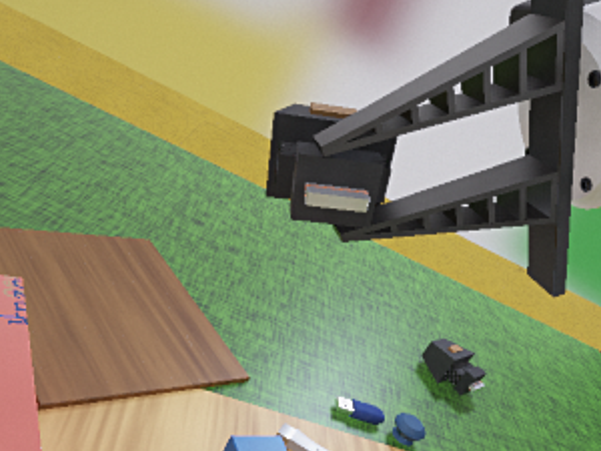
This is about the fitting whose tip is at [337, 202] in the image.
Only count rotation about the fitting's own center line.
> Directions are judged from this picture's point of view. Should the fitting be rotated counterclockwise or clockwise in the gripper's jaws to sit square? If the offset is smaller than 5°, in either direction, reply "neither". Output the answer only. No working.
Counterclockwise
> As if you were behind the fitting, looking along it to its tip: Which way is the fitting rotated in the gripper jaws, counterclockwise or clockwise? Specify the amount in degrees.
Counterclockwise, 21°
